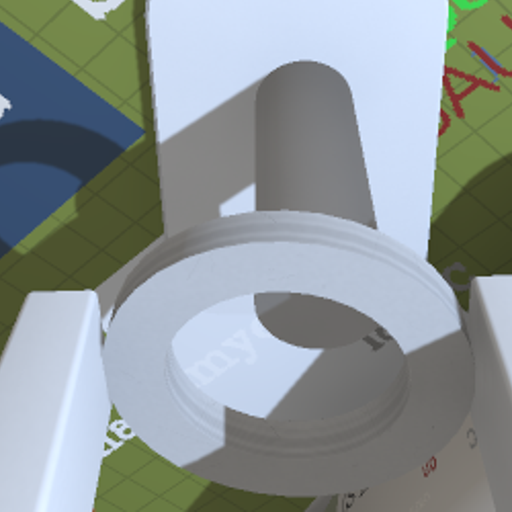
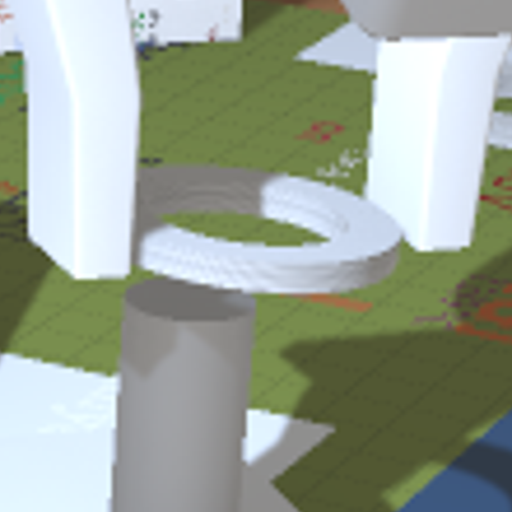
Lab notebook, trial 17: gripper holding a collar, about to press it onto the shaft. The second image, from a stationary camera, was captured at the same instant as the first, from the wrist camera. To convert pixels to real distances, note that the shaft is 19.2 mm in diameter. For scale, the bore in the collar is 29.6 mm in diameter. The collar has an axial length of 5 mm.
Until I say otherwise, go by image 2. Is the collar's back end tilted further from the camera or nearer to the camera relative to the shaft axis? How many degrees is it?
Further, 2°
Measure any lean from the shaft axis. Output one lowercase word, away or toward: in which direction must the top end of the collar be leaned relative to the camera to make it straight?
toward
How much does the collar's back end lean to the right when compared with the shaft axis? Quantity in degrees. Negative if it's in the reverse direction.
+3
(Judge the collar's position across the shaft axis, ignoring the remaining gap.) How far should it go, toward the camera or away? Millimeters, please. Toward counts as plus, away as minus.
-2.5 mm
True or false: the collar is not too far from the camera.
True
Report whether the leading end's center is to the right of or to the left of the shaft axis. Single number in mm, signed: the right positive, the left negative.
+6.8
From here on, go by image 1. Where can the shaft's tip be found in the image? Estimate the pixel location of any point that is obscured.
(322,301)
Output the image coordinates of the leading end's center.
(287,344)
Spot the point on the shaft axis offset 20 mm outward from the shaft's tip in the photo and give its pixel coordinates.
(336,455)
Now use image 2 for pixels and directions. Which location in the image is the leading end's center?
(241,243)
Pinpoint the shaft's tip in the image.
(189,298)
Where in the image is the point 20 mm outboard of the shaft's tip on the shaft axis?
(199,169)
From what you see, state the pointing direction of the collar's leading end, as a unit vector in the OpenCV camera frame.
[-0.08, 0.94, 0.33]
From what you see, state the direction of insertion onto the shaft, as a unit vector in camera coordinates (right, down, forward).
[-0.01, 0.93, 0.36]
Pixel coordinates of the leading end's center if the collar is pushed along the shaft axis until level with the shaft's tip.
(236,308)
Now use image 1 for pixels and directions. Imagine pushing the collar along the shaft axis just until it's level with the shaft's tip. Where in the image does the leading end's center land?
(284,276)
